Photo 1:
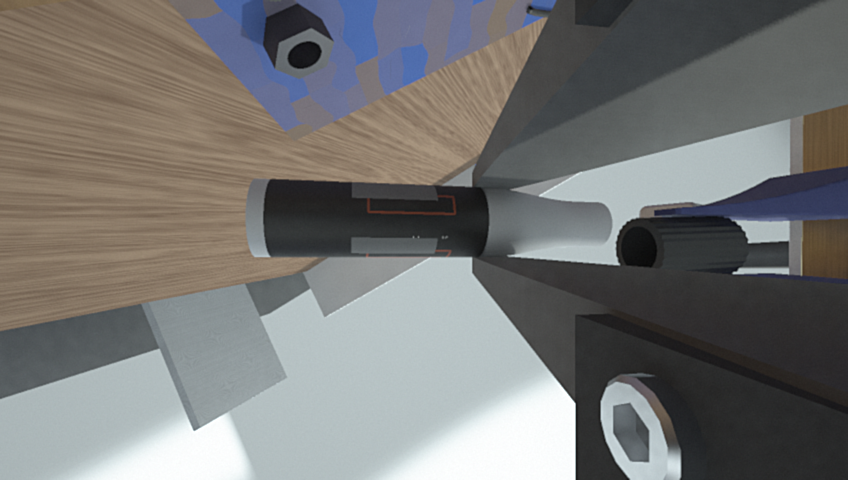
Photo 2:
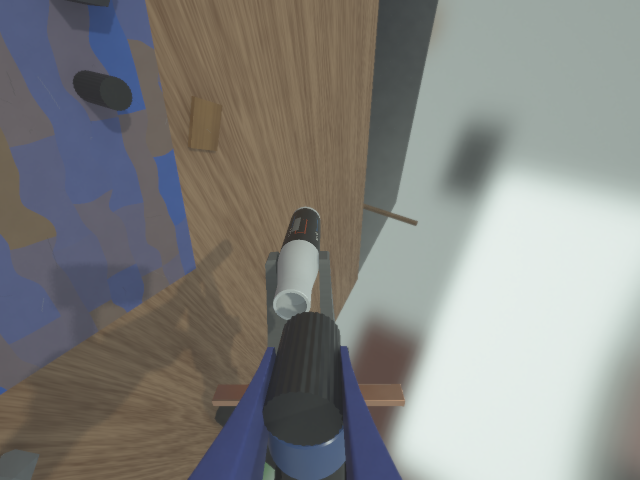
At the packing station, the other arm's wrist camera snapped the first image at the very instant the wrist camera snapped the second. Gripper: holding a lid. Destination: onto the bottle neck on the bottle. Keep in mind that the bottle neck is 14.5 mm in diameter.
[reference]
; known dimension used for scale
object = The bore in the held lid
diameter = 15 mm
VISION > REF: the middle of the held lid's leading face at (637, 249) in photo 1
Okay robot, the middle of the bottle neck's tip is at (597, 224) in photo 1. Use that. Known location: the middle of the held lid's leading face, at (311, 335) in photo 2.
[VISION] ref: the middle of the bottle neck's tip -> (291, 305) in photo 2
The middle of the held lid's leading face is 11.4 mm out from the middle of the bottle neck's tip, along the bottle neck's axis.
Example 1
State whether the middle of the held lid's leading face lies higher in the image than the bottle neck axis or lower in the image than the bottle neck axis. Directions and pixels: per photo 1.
lower

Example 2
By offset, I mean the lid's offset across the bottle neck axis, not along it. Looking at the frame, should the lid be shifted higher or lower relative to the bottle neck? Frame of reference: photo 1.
Higher

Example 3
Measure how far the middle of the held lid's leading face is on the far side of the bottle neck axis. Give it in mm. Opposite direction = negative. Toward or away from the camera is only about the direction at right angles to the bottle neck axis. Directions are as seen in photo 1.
-4.4

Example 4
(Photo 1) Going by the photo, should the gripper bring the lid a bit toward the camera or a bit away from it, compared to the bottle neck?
A bit away from the camera, 4.4 mm.

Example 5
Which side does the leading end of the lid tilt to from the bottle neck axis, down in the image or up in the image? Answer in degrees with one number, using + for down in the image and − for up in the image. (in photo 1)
2

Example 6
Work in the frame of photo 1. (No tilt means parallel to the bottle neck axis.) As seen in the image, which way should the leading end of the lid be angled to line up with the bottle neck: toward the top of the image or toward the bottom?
top
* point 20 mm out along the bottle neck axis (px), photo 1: (650, 225)
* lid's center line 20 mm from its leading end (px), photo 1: (690, 247)
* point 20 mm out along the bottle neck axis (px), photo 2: (285, 343)
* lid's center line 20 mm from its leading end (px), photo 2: (305, 384)
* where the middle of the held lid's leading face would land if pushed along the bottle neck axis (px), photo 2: (312, 314)
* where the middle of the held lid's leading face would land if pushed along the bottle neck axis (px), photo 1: (606, 249)

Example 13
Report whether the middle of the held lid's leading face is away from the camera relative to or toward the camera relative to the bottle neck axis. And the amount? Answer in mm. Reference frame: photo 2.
3.1 mm away

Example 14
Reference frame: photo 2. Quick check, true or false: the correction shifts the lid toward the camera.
True
